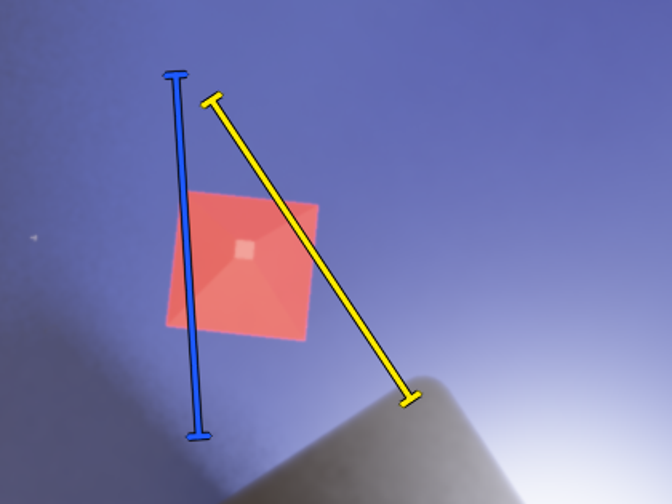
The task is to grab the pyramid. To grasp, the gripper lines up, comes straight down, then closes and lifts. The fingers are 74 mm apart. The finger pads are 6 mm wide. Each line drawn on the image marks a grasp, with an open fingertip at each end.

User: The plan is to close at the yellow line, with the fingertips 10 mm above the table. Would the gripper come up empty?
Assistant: Yes
